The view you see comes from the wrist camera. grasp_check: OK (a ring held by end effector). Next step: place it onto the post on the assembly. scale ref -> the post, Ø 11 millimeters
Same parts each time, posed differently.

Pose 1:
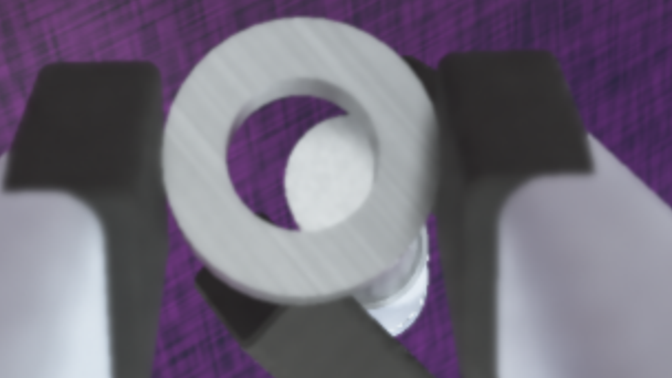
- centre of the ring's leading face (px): (300, 167)
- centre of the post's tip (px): (351, 180)
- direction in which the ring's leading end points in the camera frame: [-0.08, 0.34, 0.94]

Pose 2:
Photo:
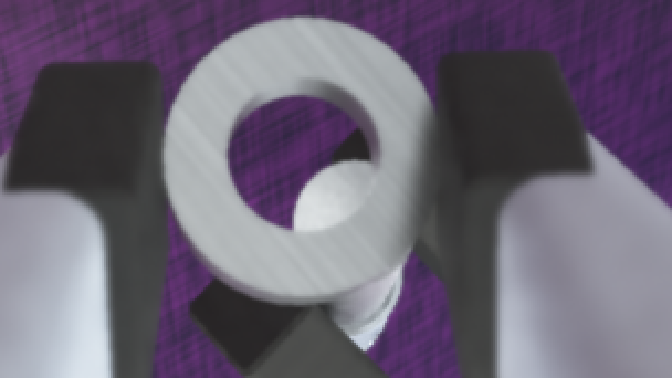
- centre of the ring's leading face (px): (298, 167)
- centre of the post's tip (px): (355, 222)
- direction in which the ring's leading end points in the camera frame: [-0.11, 0.34, 0.93]

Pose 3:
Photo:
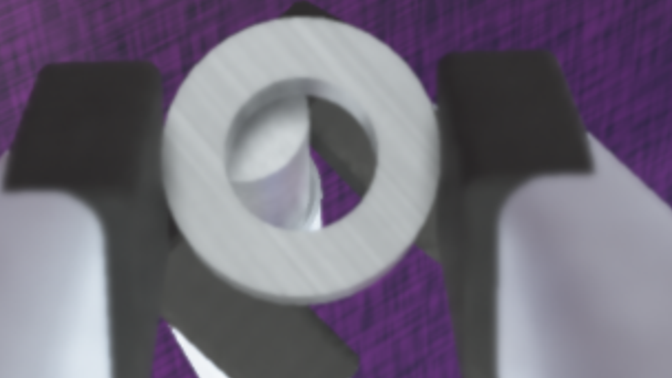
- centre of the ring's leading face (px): (301, 167)
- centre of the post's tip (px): (241, 114)
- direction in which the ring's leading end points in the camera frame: [-0.04, 0.34, 0.94]

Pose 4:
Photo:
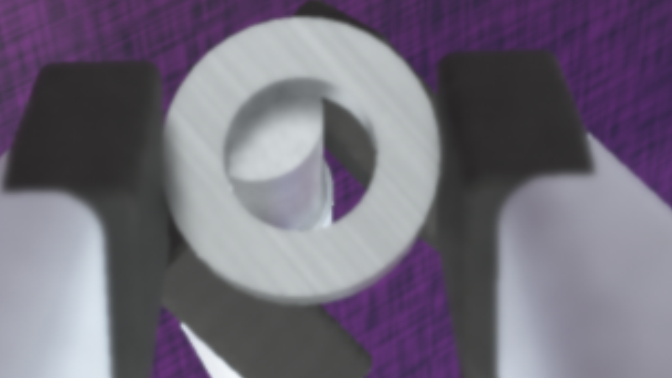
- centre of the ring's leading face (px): (303, 167)
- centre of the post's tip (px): (256, 113)
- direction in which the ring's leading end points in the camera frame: [-0.01, 0.34, 0.94]

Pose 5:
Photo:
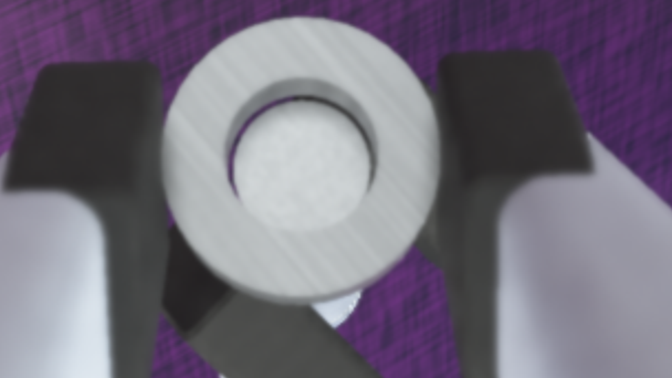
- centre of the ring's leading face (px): (301, 167)
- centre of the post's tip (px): (301, 168)
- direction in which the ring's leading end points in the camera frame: [-0.04, 0.34, 0.94]

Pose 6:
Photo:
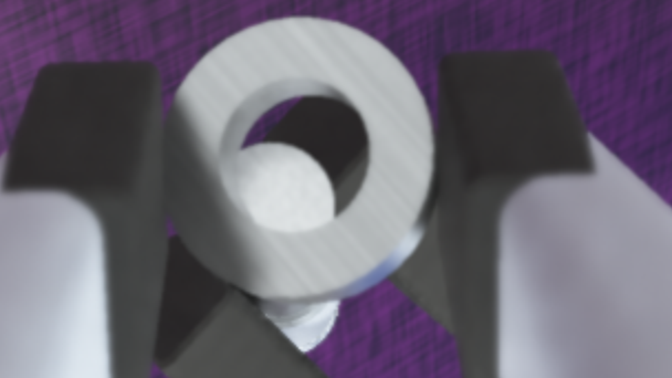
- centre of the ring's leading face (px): (309, 167)
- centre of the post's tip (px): (269, 207)
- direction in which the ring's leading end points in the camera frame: [0.14, 0.33, 0.93]

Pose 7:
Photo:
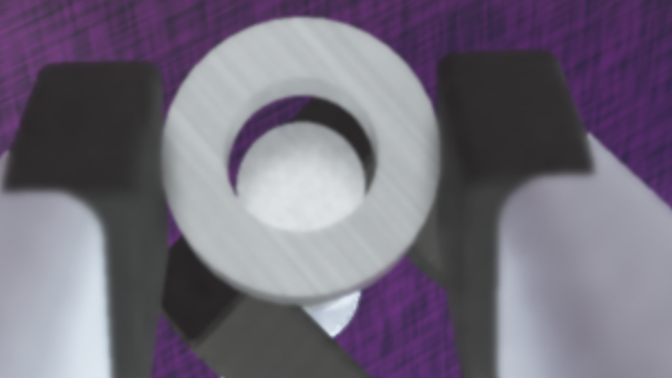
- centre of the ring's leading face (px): (301, 167)
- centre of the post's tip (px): (300, 185)
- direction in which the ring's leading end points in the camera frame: [-0.04, 0.34, 0.94]

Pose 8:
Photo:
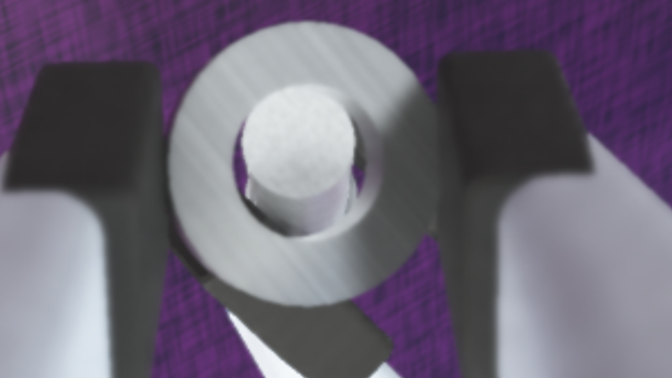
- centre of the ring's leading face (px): (294, 162)
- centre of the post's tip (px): (298, 141)
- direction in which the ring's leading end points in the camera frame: [-0.22, 0.18, 0.96]
